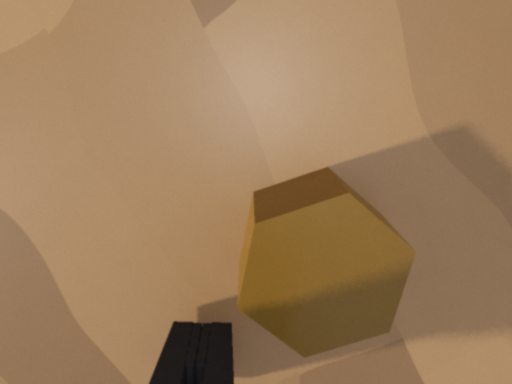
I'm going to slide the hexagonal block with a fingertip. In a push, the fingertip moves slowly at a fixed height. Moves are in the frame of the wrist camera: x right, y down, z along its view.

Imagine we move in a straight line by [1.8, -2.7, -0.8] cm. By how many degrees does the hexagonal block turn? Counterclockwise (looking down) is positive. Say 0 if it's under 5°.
-19

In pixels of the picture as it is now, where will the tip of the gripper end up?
[269, 266]

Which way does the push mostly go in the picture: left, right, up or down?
up

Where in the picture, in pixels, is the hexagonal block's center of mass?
[316, 257]

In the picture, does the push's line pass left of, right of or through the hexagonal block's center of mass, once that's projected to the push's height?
Left of it
